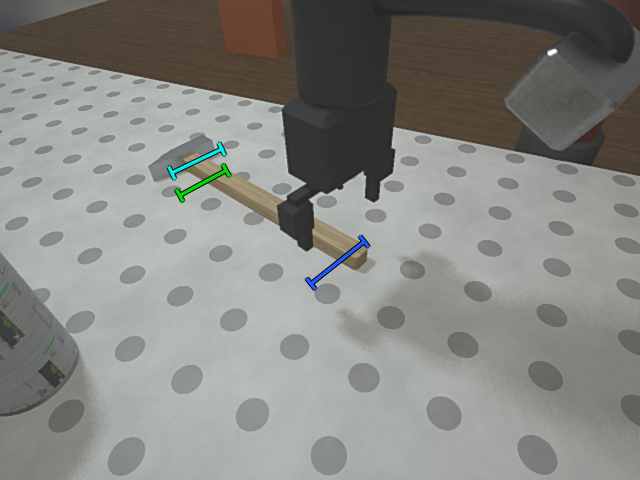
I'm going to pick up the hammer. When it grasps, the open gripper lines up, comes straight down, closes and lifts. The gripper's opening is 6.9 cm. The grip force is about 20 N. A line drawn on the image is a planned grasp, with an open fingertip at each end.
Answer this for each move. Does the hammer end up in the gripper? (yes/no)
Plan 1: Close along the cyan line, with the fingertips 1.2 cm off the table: yes
